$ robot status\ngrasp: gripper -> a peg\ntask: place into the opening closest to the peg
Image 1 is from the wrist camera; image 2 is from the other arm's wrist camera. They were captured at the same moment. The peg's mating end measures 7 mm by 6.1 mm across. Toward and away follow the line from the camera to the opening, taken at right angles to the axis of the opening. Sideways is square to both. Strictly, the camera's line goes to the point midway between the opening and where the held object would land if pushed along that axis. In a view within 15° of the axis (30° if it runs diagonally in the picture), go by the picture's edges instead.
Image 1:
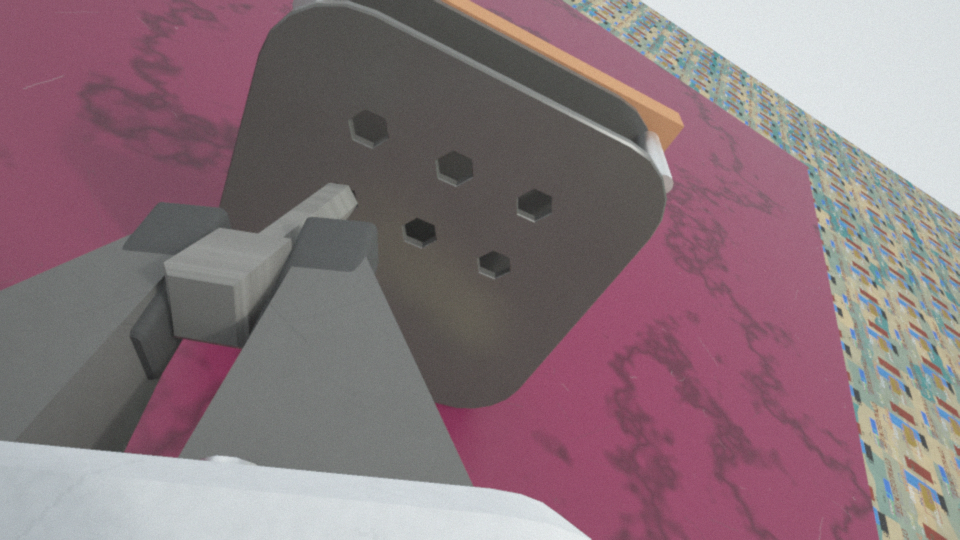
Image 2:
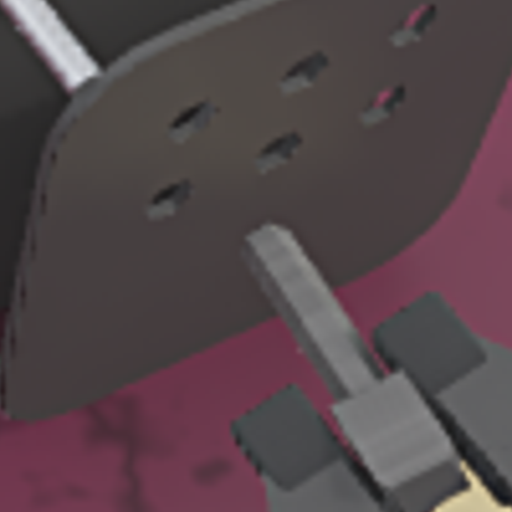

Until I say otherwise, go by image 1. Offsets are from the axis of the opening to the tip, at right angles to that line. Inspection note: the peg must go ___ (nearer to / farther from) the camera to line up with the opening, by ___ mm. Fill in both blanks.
Nearer to, 5.3 mm
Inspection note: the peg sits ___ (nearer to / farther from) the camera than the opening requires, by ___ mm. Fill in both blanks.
Farther from, 5.3 mm
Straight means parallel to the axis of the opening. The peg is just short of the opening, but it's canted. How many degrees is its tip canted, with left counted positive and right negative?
-12°
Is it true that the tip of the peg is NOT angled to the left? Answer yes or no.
yes
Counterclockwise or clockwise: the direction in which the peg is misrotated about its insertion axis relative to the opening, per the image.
counterclockwise
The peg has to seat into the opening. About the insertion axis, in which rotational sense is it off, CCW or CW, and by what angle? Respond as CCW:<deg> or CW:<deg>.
CCW:22
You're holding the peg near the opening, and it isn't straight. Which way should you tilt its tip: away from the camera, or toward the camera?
toward
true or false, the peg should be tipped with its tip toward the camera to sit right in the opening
true
